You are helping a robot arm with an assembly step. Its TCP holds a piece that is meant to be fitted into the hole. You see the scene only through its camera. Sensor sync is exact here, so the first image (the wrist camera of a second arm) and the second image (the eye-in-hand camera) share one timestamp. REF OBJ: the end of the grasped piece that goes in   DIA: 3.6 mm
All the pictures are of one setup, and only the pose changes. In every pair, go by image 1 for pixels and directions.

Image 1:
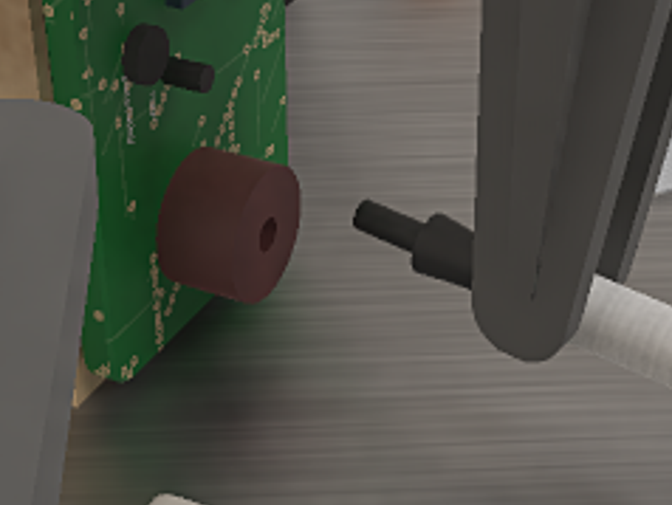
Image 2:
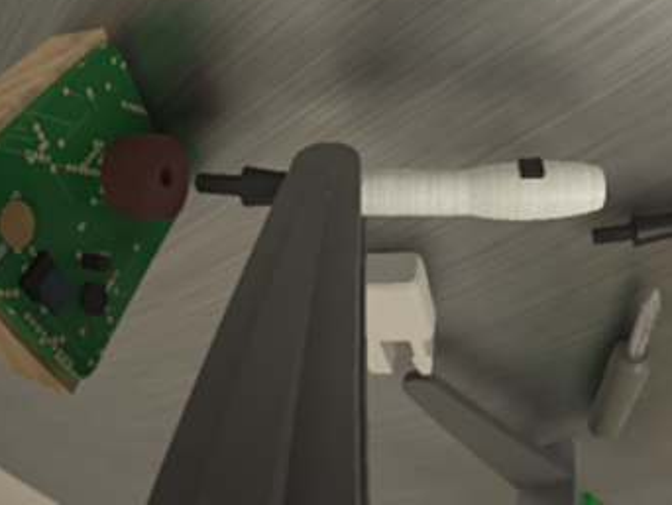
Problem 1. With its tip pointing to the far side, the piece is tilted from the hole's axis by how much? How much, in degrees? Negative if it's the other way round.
+5.0
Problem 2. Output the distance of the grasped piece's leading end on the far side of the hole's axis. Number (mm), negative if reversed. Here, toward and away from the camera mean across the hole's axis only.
-0.6
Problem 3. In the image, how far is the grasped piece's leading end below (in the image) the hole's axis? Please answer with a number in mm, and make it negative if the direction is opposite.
-5.0
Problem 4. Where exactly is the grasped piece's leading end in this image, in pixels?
(361, 213)
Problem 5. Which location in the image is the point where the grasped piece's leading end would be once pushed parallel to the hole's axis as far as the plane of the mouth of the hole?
(276, 192)

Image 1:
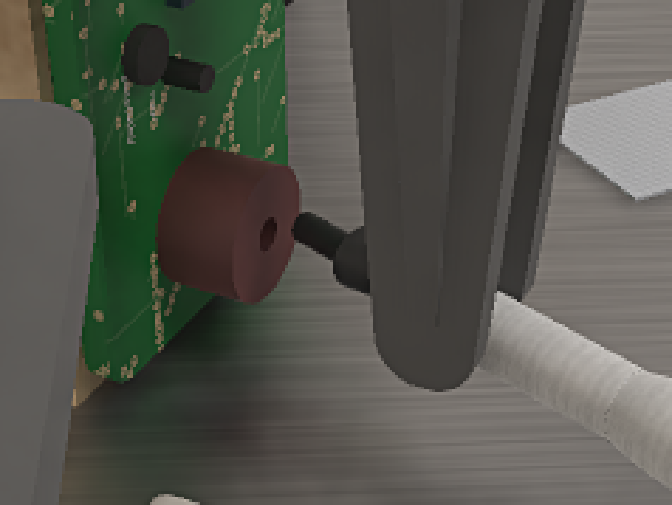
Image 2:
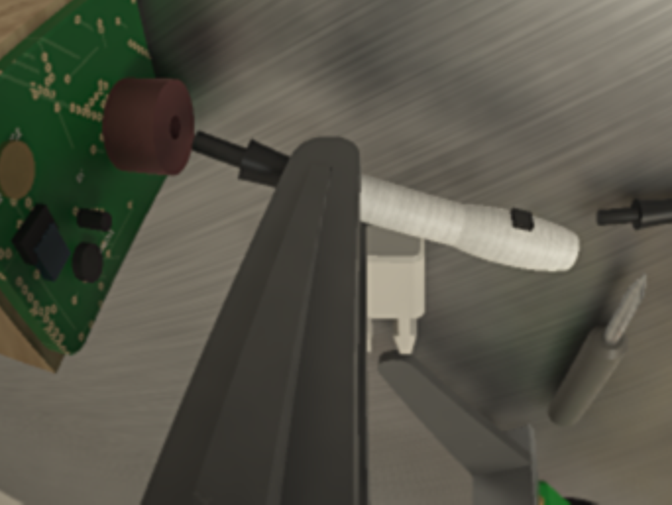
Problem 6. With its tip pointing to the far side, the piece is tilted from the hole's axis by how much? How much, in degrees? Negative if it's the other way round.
+18.1
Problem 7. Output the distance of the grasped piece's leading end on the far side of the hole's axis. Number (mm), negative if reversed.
-1.9
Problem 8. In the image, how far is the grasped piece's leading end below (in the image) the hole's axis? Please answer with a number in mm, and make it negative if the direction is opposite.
-2.0
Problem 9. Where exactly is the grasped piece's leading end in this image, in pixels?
(302, 226)
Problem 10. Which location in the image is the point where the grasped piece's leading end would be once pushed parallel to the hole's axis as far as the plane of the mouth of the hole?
(265, 216)

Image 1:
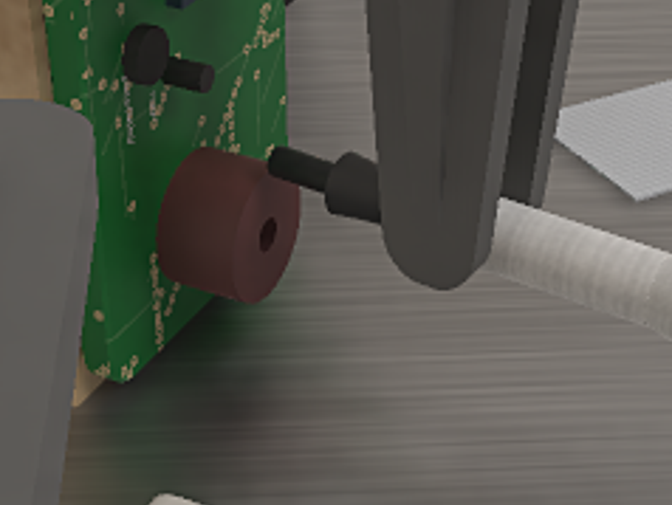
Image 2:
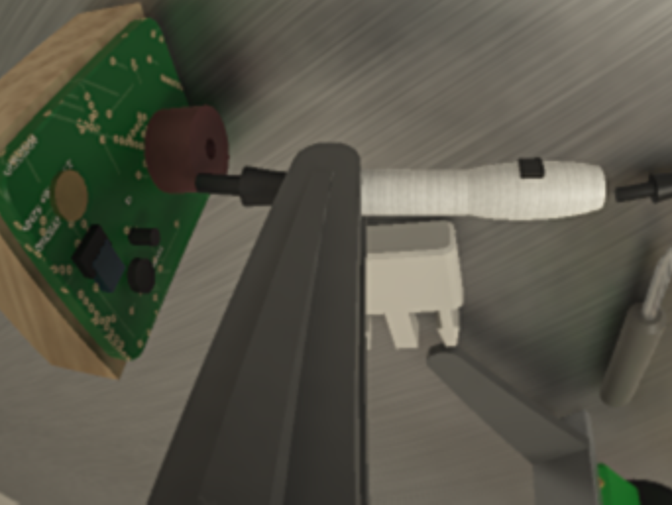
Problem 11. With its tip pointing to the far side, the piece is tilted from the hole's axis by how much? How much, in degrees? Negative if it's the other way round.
+6.3
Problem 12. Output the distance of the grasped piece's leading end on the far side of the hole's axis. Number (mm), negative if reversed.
-5.7
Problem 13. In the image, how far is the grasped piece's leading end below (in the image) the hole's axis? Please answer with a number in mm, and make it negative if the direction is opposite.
-8.3
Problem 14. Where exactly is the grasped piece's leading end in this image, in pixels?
(276, 160)
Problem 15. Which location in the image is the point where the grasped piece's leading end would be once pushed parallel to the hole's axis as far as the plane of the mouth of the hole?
(266, 157)
